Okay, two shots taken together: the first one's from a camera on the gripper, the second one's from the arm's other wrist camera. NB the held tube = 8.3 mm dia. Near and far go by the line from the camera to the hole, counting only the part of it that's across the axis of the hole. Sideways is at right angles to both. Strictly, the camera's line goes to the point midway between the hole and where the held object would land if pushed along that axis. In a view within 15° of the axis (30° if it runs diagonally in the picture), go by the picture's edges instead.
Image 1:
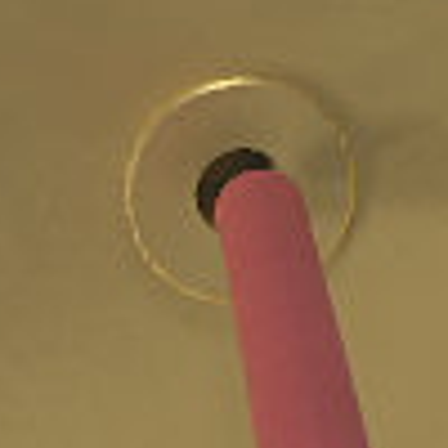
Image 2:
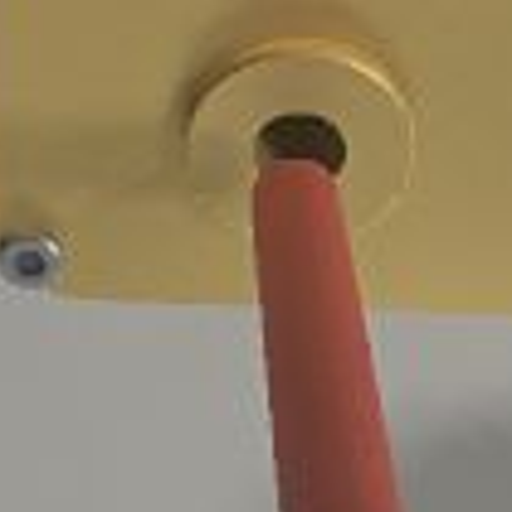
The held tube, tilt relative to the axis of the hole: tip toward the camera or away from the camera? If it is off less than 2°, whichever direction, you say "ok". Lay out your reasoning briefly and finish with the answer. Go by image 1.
Tip at (259, 210)
30 mm back along its center line: (299, 387)
If it were straight, that would be at (324, 323)
The difference has a component of 45.7 px away from the camera
At about 11.73 px/mm, that's 45.7 / 11.73 = 3.9 mm
Its tail end leans asin(3.9 / 30) = 7° that way, so its tip points toward the camera
Answer: Toward

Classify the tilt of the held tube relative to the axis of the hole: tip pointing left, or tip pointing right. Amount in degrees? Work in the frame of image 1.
Right, 8°

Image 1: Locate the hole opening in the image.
(242, 193)

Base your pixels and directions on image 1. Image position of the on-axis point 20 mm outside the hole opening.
(279, 260)

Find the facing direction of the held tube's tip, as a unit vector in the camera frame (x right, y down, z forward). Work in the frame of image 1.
[0.10, -0.38, 0.92]

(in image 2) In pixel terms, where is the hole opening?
(299, 152)

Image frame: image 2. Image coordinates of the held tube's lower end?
(295, 200)

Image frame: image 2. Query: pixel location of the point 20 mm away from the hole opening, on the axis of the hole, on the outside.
(301, 273)

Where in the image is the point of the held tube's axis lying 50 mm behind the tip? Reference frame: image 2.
(334, 471)

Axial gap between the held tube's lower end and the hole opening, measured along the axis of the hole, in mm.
7.4 mm

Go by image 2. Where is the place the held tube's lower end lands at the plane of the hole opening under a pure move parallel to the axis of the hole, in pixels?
(294, 158)

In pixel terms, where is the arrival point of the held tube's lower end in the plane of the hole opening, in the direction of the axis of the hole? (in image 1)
(246, 187)

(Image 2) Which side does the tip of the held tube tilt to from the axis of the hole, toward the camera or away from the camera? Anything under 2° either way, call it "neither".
Away

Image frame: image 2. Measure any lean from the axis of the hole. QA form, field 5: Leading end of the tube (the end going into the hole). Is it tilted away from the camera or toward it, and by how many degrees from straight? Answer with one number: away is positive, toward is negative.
11°
